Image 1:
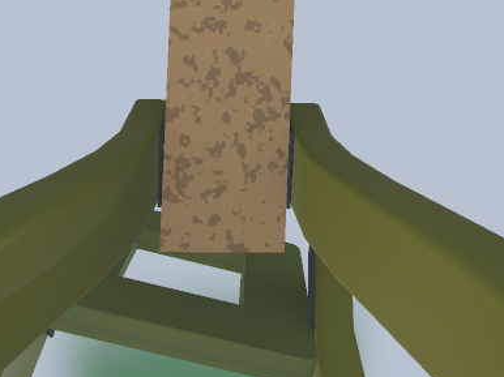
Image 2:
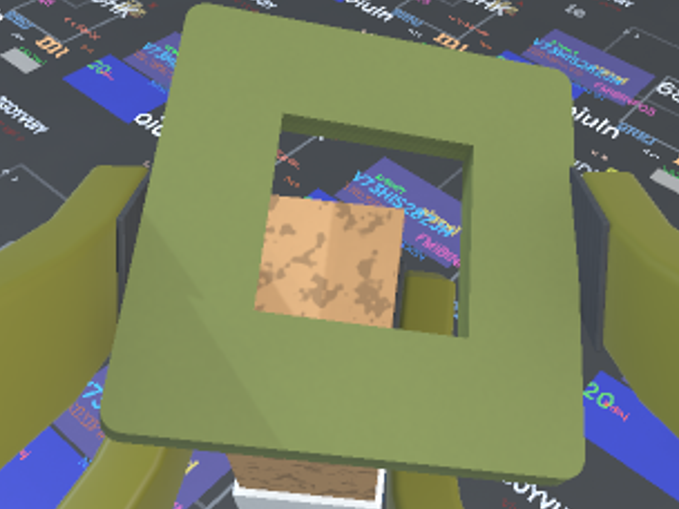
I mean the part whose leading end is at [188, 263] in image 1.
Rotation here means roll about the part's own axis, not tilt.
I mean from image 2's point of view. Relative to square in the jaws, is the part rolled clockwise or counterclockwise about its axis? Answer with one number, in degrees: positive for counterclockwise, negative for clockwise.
-3.4

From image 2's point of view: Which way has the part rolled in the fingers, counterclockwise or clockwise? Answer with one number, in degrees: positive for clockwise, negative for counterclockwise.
+3.4
